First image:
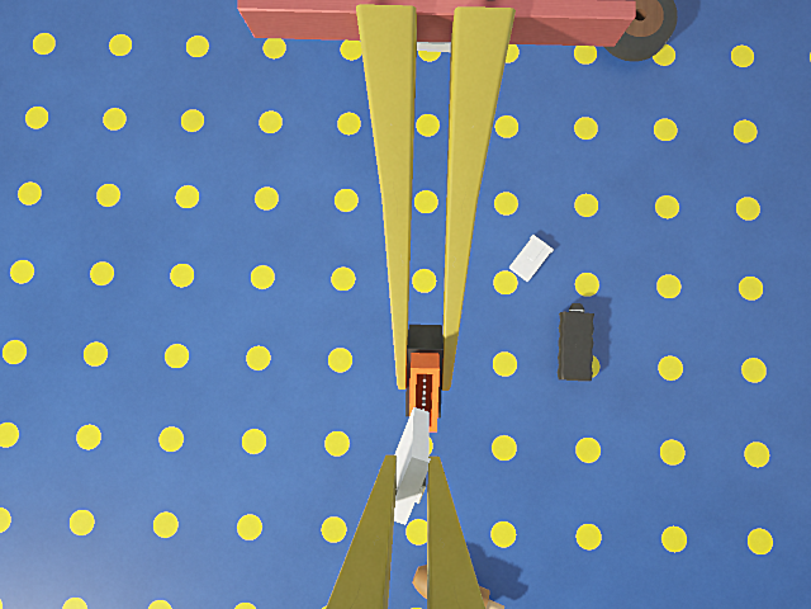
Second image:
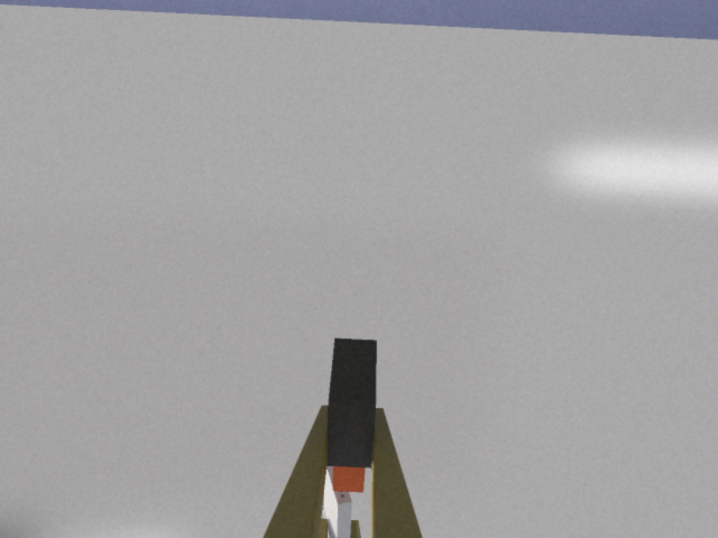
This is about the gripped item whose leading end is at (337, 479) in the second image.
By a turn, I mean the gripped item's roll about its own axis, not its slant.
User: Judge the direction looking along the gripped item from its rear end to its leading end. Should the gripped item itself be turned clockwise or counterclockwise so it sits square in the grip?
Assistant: counterclockwise
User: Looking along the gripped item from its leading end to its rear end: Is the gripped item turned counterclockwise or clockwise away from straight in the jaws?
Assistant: counterclockwise
